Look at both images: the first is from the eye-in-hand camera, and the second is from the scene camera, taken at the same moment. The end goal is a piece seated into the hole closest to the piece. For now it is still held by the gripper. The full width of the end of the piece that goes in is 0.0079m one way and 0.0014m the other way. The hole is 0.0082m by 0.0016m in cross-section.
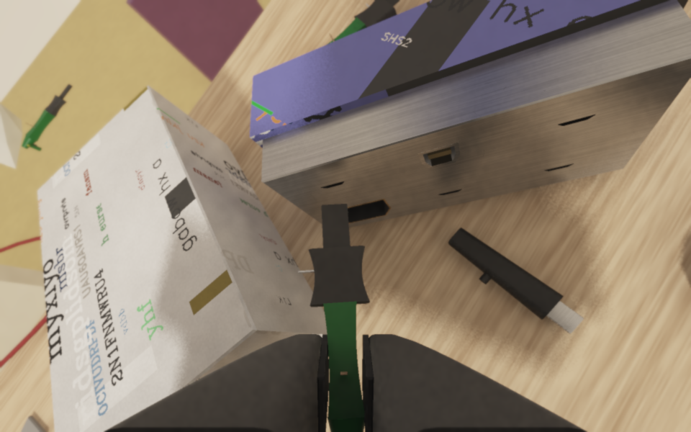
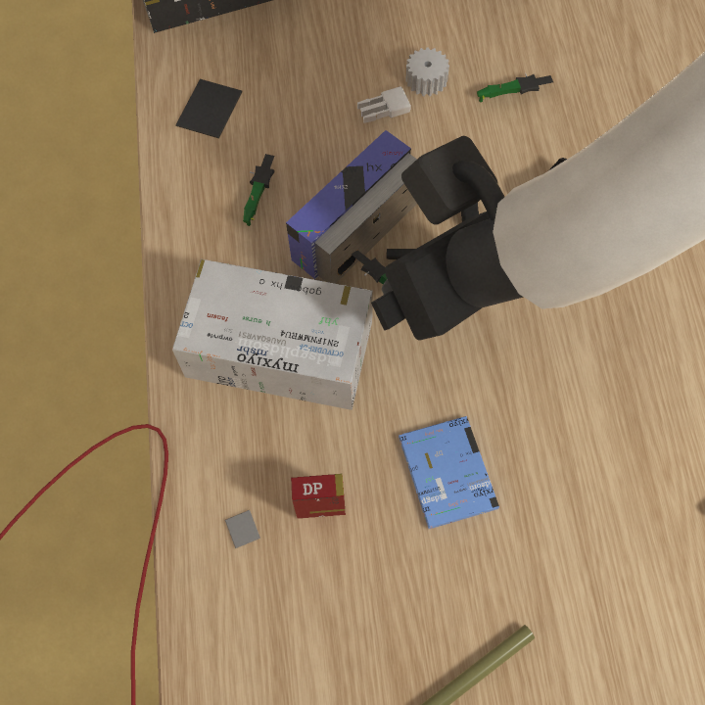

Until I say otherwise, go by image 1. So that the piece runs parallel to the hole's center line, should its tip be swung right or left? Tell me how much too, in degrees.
0°

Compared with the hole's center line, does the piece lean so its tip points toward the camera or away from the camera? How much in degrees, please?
0°

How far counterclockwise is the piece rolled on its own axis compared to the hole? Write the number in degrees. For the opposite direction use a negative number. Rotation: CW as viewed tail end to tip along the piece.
-23

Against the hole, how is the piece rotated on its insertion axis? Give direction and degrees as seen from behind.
Clockwise 23°
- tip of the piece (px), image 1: [334, 205]
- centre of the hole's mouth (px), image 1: [333, 185]
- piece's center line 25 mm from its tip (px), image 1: [339, 286]
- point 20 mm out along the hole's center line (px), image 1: [336, 245]
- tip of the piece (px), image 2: [354, 252]
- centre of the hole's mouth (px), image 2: [347, 247]
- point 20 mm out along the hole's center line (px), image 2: [367, 262]
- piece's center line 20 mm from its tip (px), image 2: [374, 268]
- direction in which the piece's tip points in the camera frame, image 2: [-0.74, -0.62, 0.28]
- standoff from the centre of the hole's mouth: 6.9 mm
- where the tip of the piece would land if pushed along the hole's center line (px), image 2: [347, 247]
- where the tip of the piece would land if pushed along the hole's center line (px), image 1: [333, 185]
